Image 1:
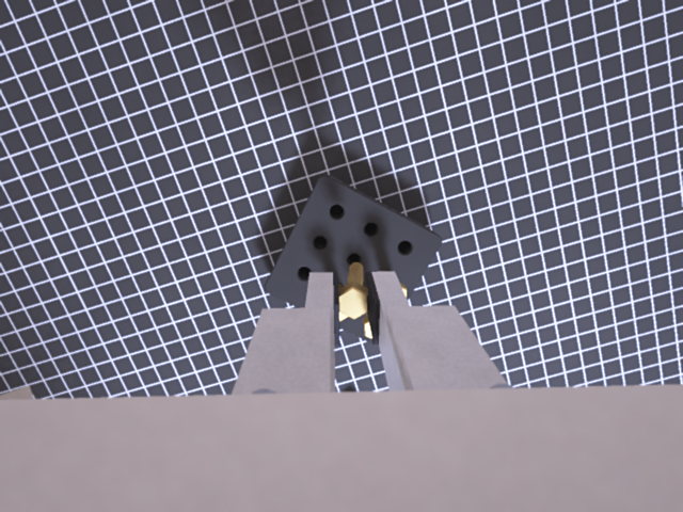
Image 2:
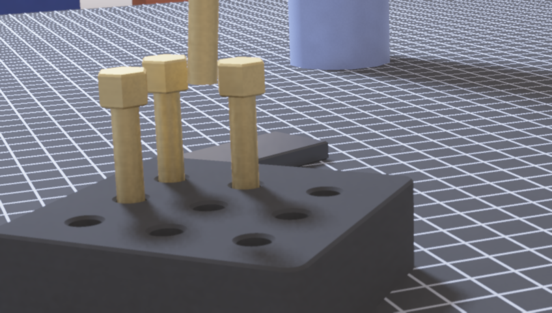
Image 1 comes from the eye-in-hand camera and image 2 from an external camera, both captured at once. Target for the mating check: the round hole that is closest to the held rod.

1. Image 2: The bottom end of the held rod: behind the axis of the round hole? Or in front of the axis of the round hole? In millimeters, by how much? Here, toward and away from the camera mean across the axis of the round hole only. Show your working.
Image 2: tip at [202, 82], round hole at [208, 205]
Image 1: tip at [356, 269], round hole at [354, 260]
Let g be the gap along the axis, d the offset away from image 2's camera, and s the offset to the right in image 2
s ≈ 0.0 mm
In image 2 it looks 24.5 mm out along the axis: 0.96 g + 0.28 d = 24.5
In image 1 it looks 3.7 mm out along the axis: 0.25 g + 0.96 d - 0.13 s = 3.7
Solving: g = 26.4 mm, d = -3.0 mm
=> In front, 3.0 mm
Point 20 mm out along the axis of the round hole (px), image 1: [355, 271]
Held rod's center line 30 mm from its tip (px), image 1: [354, 293]
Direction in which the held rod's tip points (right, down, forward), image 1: [0.06, -0.26, 0.96]
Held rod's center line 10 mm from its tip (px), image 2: [203, 32]
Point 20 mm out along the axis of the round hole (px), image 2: [203, 111]
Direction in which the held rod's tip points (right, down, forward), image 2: [-0.03, 0.98, 0.21]
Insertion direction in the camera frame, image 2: [0.04, 0.97, 0.24]
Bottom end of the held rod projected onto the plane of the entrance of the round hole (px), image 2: [209, 209]
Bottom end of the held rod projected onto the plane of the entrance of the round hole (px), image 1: [354, 254]
